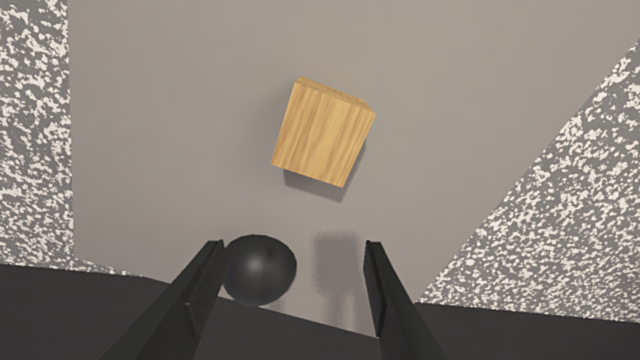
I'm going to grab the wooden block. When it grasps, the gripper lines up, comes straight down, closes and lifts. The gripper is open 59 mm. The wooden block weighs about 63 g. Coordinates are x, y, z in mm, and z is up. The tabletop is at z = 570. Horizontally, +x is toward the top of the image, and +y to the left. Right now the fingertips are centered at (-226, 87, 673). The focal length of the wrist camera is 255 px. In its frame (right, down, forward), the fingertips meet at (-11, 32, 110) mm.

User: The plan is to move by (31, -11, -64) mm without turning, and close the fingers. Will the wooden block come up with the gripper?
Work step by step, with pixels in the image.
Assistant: Open fingertips: (270, 138) and (369, 139)
Their height above the table: 40 mm
Way in: clear.
The fingers overlap it by 5 mm from their tips.
Width at the pads: 55 mm
Once gripped, the pads press on it about 15° from head-on.
Weight: about 63 g
Center of mass: (320, 129), 1 mm horizontally from the middle of where it's gripped
The pads can hold that.
Answer: Yes
